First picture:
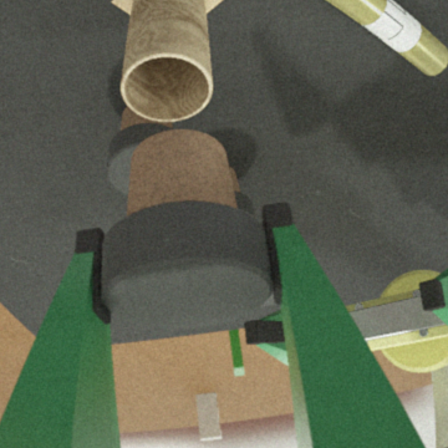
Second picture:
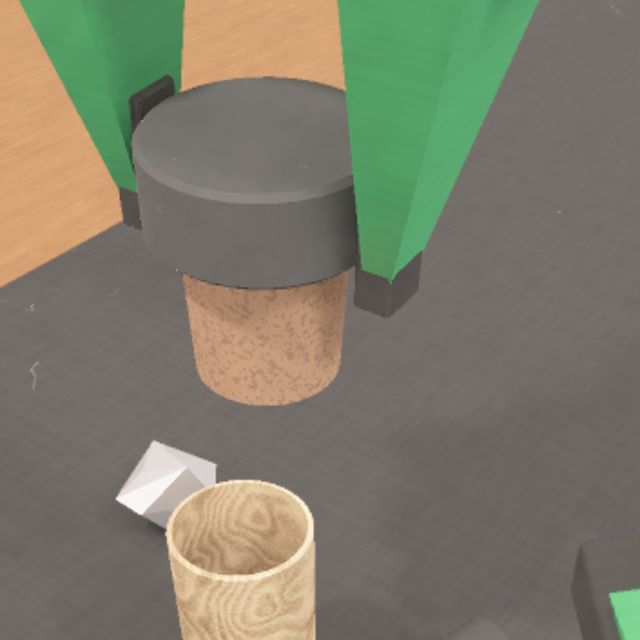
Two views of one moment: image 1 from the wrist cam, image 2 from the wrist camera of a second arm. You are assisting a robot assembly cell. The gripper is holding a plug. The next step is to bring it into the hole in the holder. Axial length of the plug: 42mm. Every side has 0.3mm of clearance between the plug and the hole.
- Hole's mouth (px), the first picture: (166, 90)
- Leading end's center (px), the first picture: (178, 162)
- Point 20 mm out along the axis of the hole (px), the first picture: (166, 130)
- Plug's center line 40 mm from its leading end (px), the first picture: (187, 292)
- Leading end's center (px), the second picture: (268, 360)
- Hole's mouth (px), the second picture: (239, 527)
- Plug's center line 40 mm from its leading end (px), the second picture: (262, 146)
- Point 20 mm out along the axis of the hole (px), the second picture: (233, 453)
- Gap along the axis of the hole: 39.9 mm
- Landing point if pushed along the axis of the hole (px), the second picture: (276, 518)
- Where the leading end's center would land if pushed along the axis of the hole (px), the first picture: (178, 74)

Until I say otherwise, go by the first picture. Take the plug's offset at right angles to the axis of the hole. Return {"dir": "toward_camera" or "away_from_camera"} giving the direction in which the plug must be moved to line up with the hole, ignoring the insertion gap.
{"dir": "away_from_camera"}

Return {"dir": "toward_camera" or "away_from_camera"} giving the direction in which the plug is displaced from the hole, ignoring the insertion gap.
{"dir": "toward_camera"}

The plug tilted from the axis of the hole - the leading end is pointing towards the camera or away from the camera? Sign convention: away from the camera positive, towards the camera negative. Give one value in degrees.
-1

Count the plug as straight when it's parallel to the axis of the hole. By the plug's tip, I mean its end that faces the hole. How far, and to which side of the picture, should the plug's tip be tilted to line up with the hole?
2° to the right

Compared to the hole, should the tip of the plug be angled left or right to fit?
Right.

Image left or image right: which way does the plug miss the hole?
Image right

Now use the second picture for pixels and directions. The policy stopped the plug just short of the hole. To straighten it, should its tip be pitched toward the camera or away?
Its tip should be pitched toward the camera.
